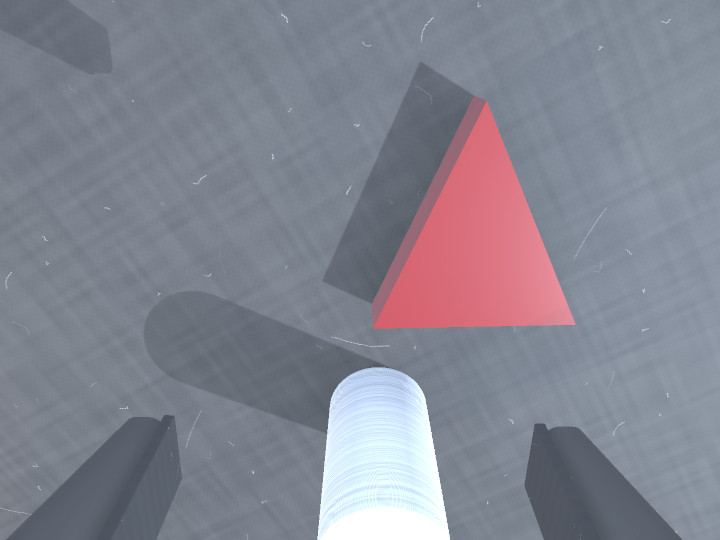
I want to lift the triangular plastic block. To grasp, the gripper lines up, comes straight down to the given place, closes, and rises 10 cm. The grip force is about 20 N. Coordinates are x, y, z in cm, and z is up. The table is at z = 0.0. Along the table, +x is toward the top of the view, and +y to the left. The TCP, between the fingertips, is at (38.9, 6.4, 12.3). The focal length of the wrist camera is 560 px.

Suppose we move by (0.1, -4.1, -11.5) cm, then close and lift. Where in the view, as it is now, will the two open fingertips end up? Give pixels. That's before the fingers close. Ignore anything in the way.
(387, 236) and (555, 239)

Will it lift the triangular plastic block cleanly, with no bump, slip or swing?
Yes.
